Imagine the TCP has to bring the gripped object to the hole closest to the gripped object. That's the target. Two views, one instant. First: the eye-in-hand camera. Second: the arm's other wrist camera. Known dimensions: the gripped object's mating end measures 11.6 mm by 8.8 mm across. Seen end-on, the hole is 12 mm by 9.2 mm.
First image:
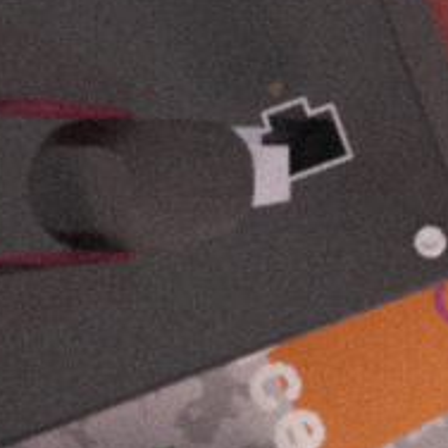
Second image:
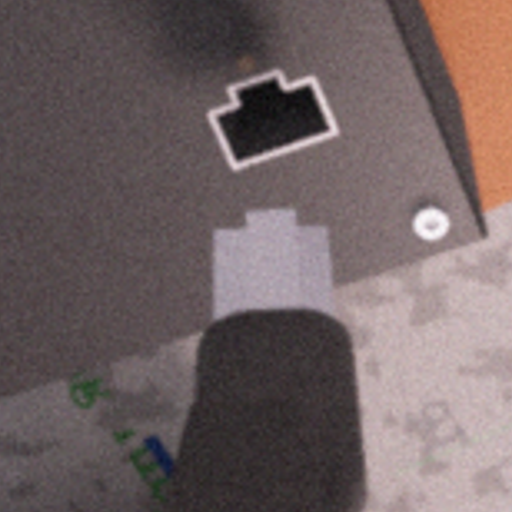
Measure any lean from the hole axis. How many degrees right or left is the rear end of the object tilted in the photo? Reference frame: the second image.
2° right.

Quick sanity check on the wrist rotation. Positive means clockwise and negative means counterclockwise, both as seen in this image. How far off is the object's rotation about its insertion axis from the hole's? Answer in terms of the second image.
21°

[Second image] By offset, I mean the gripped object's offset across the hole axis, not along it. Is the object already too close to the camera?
No

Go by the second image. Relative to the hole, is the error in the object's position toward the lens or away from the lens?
Away from the lens

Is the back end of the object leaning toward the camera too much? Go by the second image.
No

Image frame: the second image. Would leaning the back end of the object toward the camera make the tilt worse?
No

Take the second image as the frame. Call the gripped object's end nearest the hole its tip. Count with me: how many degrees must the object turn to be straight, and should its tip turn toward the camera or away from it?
3 degrees, away from the camera.
